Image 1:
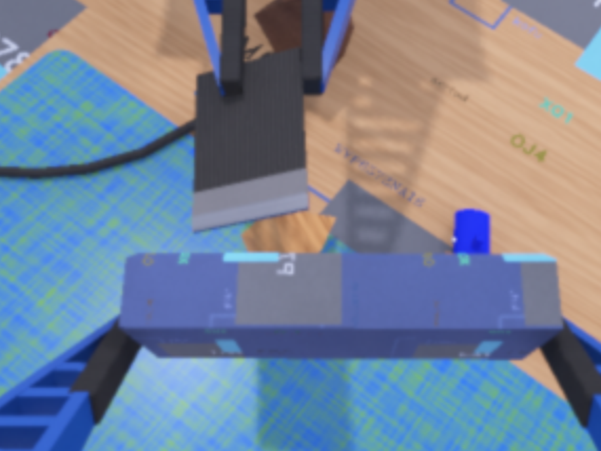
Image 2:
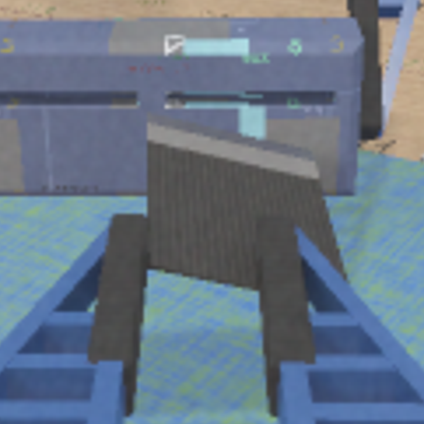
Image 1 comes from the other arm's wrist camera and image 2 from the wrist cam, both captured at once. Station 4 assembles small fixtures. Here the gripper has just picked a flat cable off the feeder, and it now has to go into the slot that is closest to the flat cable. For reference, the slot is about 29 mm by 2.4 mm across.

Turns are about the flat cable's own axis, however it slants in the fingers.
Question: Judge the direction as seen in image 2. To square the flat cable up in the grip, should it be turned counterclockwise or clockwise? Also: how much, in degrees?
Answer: Counterclockwise, 15°
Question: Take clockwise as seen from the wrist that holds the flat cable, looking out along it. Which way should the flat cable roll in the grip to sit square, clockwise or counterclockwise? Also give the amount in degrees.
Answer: Counterclockwise, 15°
